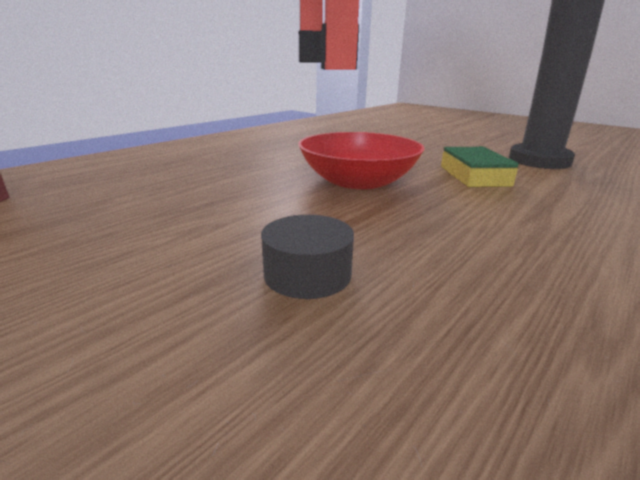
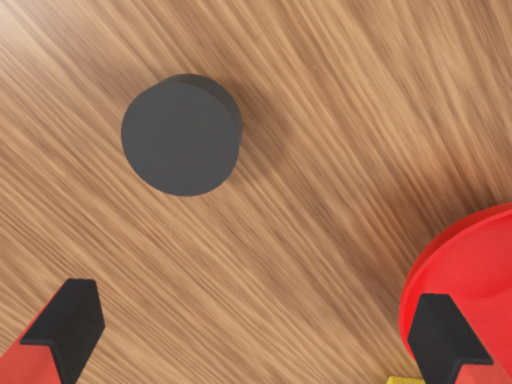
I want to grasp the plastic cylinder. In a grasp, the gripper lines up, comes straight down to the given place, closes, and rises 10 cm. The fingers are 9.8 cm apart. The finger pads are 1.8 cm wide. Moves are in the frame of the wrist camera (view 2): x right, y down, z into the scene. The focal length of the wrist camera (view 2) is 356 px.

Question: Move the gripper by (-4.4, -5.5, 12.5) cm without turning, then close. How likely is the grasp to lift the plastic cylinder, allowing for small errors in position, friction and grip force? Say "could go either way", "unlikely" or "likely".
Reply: could go either way
